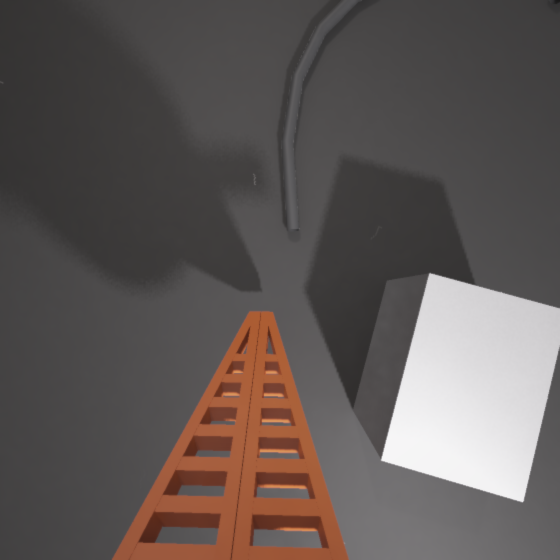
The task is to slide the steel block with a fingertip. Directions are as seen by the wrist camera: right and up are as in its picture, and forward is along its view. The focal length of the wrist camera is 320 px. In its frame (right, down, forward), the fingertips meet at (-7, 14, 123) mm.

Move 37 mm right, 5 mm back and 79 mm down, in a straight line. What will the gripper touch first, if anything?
Nothing
